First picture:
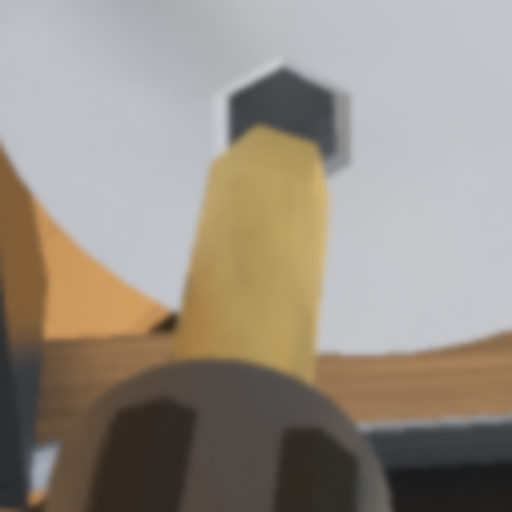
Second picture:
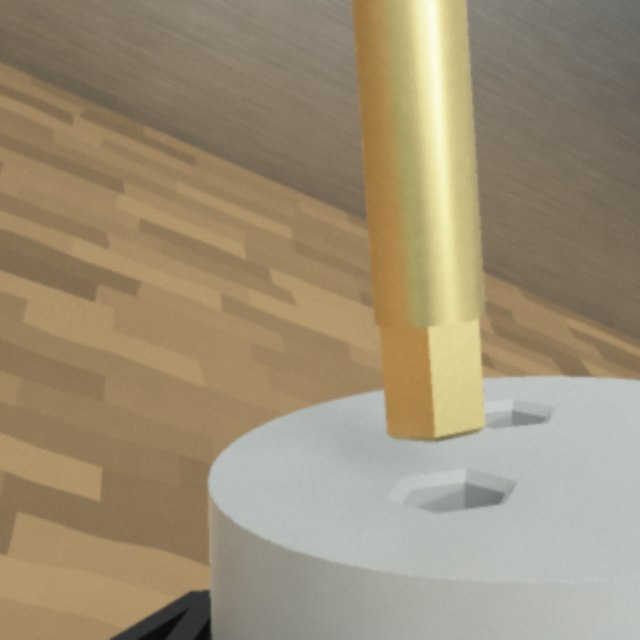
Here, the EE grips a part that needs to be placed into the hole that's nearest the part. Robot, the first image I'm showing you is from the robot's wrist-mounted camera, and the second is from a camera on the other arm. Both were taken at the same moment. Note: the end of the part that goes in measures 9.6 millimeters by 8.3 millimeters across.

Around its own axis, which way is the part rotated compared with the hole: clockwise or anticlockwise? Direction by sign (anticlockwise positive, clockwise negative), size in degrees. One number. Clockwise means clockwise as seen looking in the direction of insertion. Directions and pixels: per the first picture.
12

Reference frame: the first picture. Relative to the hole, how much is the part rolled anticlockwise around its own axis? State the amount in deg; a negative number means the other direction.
12
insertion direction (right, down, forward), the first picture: [-0.03, -0.36, 0.93]
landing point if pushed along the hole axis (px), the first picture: [270, 149]

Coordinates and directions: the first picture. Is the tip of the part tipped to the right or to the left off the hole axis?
right
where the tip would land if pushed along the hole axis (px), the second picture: [437, 495]
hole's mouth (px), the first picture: [282, 129]
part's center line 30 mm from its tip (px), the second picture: [414, 88]
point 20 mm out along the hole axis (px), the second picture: [452, 269]
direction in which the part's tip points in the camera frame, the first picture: [0.04, -0.33, 0.94]
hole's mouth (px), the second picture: [453, 489]
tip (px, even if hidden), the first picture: [270, 179]
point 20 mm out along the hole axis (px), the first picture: [286, 235]
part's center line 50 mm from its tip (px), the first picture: [222, 488]
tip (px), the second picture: [437, 430]

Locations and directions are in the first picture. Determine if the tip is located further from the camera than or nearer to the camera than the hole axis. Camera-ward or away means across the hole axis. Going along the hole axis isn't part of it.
further

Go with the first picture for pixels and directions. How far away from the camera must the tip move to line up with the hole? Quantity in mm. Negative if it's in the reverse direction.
-1.6

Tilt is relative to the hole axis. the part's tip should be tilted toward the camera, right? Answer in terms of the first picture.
yes

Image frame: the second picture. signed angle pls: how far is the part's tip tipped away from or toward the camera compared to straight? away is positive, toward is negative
-2°

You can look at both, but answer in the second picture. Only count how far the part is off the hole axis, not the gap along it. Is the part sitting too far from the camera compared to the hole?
No

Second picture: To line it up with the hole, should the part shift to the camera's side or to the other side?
the other side
